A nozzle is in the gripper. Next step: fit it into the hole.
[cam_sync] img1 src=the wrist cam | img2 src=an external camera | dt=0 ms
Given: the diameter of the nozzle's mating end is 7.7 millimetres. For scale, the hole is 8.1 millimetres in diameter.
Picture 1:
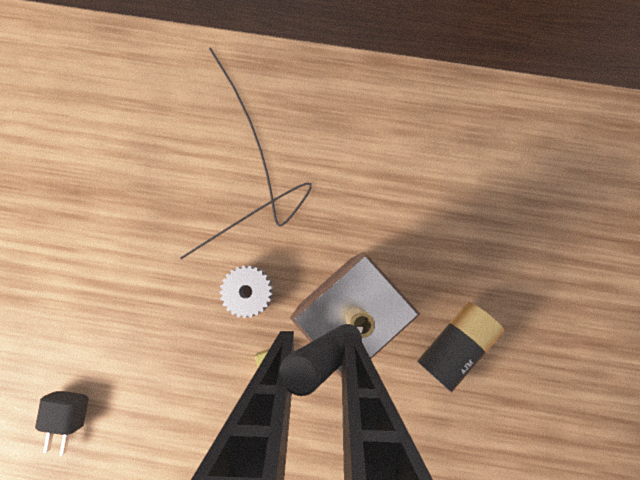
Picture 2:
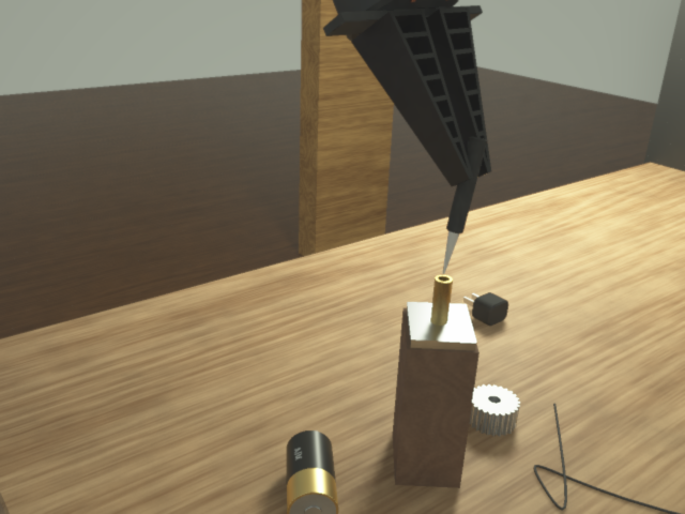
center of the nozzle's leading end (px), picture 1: x=361, y=328
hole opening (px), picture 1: x=362, y=325
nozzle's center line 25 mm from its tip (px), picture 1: x=349, y=336
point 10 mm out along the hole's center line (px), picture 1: x=364, y=327
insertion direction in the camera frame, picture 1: [0.02, 0.08, 1.00]
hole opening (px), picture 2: x=443, y=278
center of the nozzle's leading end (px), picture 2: x=443, y=273
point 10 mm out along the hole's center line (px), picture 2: x=445, y=264
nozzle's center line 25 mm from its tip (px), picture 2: x=453, y=236
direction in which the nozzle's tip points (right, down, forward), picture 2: [-0.21, 0.95, 0.22]
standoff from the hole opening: 2.8 mm
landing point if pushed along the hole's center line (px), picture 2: x=443, y=277
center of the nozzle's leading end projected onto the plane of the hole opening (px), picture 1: x=360, y=327

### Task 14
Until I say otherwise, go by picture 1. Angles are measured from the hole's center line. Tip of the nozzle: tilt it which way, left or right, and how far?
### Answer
15.7° to the left

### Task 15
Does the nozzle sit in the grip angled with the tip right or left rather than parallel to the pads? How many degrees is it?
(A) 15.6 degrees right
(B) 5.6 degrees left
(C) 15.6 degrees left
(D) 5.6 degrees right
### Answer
A

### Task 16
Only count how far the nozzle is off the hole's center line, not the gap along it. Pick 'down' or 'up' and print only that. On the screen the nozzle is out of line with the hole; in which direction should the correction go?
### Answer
up

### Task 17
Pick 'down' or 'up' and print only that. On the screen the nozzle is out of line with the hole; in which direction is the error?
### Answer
down
